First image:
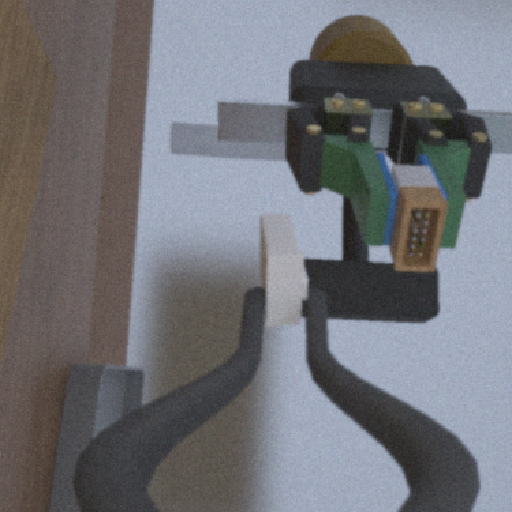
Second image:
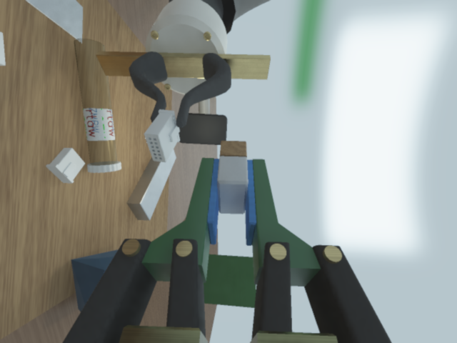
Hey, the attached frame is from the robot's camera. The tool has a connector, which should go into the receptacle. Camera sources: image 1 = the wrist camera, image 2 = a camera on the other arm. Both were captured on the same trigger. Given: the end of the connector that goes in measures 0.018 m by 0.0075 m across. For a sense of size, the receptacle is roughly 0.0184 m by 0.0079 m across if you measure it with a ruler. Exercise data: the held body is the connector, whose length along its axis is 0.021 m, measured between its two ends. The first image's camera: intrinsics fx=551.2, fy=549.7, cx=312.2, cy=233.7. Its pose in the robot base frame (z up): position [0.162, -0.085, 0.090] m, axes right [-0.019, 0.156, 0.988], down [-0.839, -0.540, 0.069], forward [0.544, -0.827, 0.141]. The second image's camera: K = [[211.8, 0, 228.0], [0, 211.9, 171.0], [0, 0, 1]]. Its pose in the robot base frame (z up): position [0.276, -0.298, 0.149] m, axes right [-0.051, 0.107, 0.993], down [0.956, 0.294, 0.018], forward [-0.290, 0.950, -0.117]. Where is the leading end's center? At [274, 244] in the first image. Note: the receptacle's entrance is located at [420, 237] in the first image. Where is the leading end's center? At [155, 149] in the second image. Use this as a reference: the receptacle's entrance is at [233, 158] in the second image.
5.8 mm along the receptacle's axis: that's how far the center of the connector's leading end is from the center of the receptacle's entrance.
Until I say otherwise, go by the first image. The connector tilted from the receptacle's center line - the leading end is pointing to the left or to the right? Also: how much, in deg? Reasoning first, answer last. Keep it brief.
Leading end at [274, 244]
20 mm back along its center line: [284, 290]
If it were straight, that would be at [271, 290]
The difference has a component of 12.5 px to the right
At about 4.42 px/mm, that's 12.5 / 4.42 = 2.8 mm
Its rear end leans asin(2.8 / 20) = 8° that way, so its leading end points to the left
Final answer: left, 8°
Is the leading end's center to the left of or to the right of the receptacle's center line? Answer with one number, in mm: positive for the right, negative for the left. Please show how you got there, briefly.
Leading end at [274, 244], receptacle at [420, 237]
Gap along the axis ≈ 5.8 mm
Pushed straight in, it lands at [275, 232]
Its miss has a component of 142.7 px to the left
Scale that way ≈ 3.76 px/mm
Offset = 142.7 / 3.76 = 38.0 mm
Final answer: -38.0
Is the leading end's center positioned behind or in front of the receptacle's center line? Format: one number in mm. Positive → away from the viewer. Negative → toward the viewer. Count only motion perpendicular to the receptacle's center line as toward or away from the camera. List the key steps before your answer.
Leading end at [274, 244], receptacle at [420, 237]
Gap along the axis ≈ 5.8 mm
Pushed straight in, it lands at [275, 232]
Its miss has a component of 27.8 px toward the viewer
Scale that way ≈ 3.2 px/mm
Offset = 27.8 / 3.2 = 8.7 mm
Final answer: -8.7
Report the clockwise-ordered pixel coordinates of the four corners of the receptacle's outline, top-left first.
[411, 207], [440, 208], [429, 266], [401, 265]
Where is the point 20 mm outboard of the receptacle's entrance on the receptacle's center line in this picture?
[436, 281]
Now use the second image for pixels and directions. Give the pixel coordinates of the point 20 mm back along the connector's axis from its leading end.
[170, 126]
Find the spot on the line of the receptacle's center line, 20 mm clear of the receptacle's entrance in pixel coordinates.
[233, 133]
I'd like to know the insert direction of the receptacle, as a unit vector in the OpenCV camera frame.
[-0.03, 0.73, -0.68]
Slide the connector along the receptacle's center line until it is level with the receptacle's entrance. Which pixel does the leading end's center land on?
[152, 156]
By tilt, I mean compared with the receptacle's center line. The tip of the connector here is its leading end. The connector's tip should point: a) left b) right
b
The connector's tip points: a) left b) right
a
